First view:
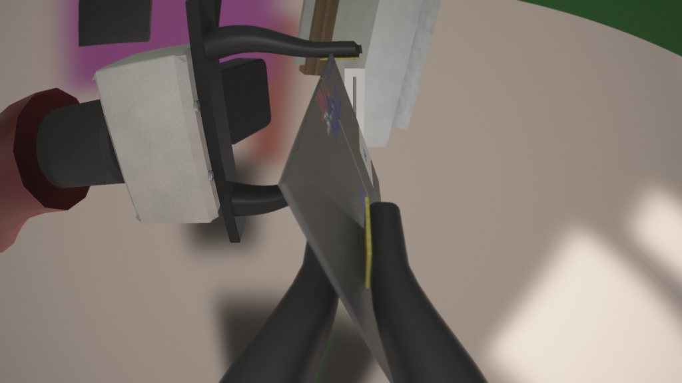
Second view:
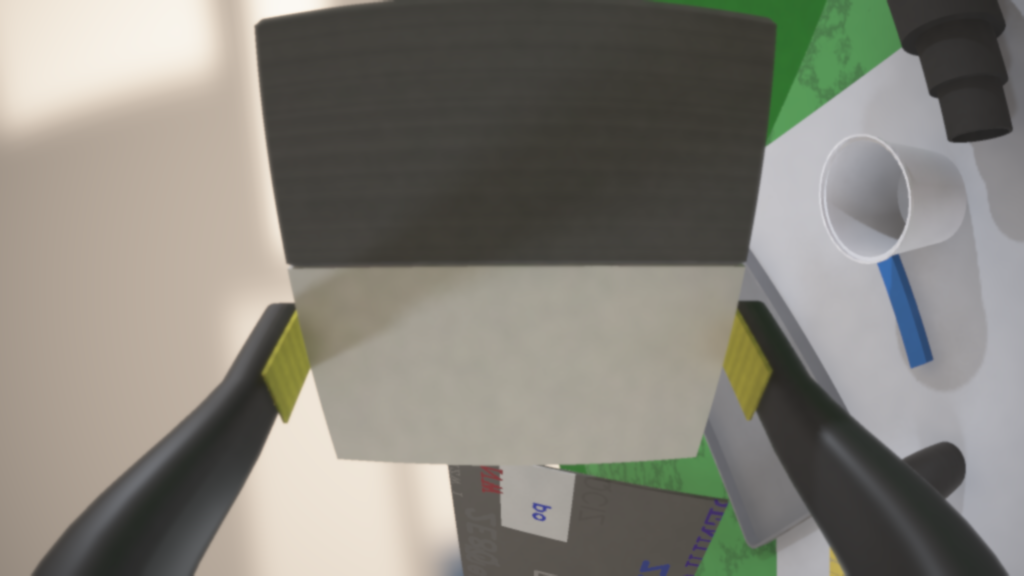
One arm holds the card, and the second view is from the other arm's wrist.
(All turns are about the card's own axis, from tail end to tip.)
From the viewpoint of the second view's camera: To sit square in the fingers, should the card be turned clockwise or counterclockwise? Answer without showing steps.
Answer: counterclockwise
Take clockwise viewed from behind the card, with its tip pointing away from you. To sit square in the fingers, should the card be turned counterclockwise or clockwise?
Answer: clockwise
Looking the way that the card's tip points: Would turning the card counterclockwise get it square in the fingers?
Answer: no
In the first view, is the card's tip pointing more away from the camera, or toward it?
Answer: away
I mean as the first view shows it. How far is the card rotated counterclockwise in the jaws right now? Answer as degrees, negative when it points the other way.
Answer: 19
